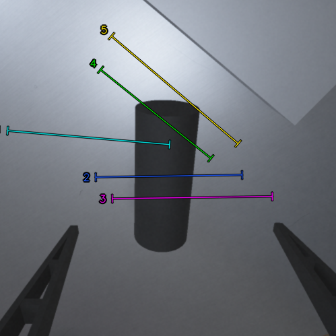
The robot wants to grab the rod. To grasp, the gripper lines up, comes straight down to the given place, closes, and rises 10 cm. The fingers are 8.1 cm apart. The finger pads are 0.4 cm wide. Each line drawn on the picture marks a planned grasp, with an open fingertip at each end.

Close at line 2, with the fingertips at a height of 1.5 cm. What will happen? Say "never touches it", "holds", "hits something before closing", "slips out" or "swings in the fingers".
holds
